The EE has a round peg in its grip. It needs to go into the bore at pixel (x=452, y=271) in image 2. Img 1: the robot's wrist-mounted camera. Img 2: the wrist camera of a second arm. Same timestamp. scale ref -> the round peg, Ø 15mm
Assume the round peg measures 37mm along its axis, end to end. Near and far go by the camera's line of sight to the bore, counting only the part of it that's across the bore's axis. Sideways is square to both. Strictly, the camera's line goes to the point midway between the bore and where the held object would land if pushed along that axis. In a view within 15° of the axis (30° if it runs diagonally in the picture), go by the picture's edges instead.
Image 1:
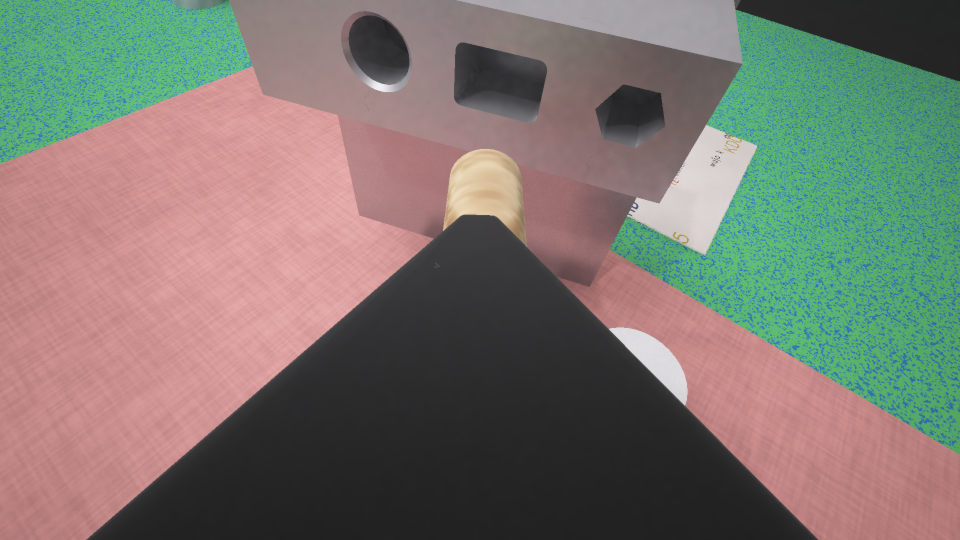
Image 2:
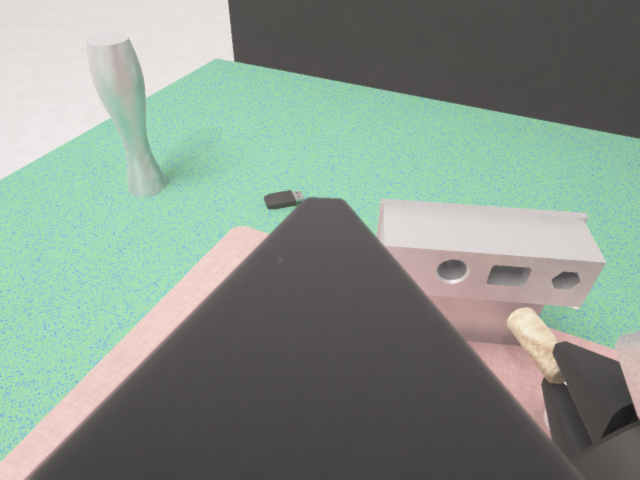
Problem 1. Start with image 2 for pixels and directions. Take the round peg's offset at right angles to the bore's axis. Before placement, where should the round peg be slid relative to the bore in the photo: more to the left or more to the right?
It should be slid more to the left.
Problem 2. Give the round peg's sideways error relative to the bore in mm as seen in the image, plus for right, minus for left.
+27 mm
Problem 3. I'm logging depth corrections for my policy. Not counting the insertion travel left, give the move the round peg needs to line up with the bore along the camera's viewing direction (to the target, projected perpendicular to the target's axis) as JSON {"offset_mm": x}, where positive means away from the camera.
{"offset_mm": -22}
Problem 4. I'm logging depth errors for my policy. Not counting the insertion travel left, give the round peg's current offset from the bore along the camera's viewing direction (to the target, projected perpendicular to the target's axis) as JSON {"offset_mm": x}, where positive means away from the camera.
{"offset_mm": 22}
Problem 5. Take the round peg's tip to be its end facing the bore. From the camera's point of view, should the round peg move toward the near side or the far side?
Toward the near side.
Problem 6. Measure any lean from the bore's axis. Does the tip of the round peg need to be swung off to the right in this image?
Yes.
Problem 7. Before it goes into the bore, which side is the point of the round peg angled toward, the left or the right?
It's angled toward the left.
